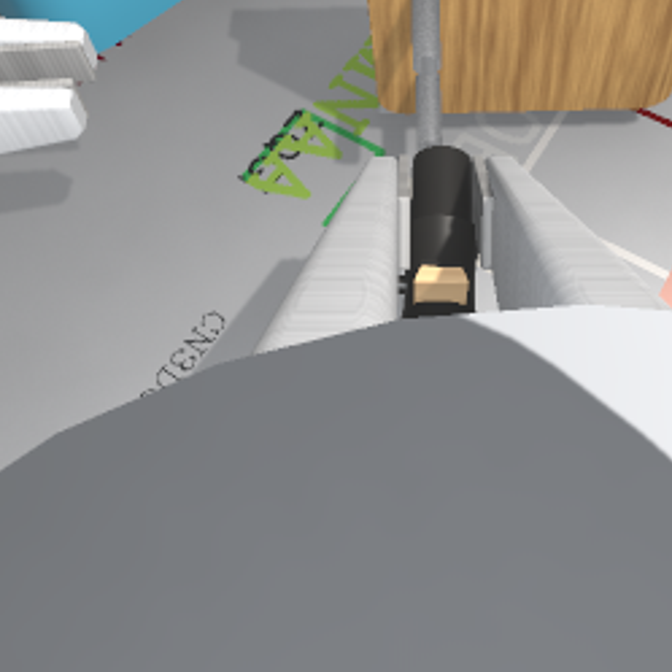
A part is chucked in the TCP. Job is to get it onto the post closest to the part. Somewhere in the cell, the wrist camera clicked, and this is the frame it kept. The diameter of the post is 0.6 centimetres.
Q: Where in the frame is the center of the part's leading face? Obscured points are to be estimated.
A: (442, 161)
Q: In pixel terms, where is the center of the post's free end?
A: (426, 66)
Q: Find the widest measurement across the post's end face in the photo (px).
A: 29
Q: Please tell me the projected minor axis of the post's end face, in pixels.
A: 18
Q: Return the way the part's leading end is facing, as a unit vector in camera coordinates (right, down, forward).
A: [0.04, -0.81, 0.59]
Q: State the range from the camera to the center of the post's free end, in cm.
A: 18.9 cm
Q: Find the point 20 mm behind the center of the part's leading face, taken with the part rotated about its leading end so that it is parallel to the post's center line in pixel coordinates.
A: (445, 256)
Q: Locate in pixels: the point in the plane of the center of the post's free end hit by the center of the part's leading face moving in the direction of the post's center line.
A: (439, 57)
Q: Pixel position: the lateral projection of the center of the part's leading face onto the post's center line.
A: (428, 169)
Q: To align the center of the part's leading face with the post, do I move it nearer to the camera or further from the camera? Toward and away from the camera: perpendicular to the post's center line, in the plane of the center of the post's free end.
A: Further
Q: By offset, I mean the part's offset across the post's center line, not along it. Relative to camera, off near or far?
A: Near
